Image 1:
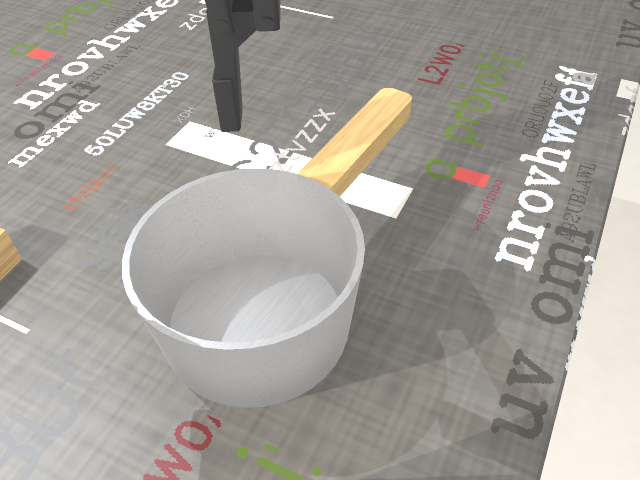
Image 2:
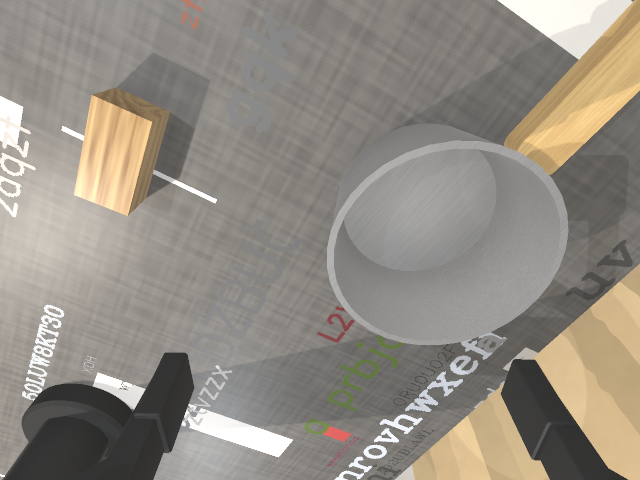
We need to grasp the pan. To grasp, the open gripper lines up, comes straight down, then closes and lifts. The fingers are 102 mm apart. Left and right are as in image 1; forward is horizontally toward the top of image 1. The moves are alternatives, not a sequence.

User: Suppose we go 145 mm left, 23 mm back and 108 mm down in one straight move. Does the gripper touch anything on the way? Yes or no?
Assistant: No

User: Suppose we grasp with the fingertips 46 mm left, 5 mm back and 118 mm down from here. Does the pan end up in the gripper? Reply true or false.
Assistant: true

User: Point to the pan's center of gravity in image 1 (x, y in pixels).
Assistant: (260, 286)
